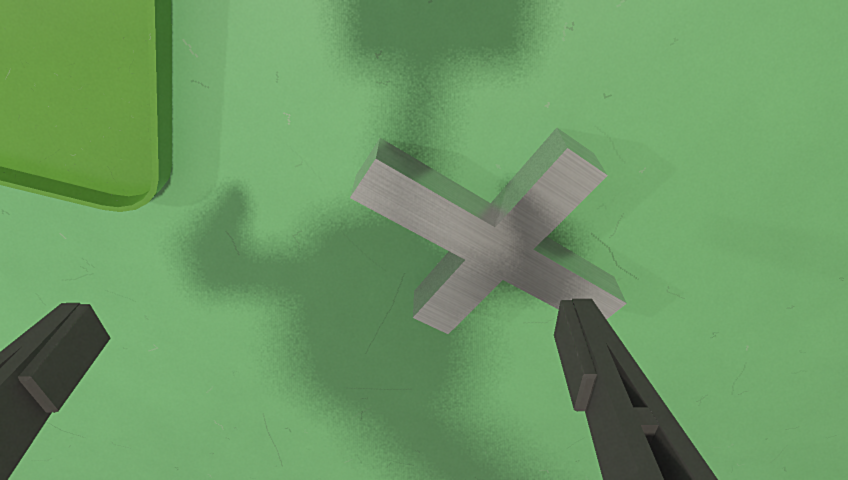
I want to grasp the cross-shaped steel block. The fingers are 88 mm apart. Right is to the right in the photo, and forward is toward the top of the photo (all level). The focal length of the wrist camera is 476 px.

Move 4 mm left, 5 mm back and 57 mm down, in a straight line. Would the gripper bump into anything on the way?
No.

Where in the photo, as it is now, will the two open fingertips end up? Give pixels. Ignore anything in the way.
(201, 192) and (497, 187)
